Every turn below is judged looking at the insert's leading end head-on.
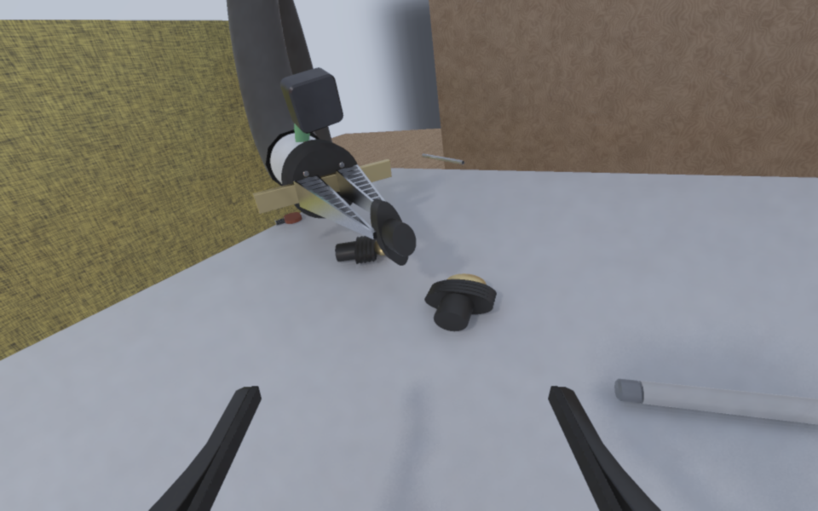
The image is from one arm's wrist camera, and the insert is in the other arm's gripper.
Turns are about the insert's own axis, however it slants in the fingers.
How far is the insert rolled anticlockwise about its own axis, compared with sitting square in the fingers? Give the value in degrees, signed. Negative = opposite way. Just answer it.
6
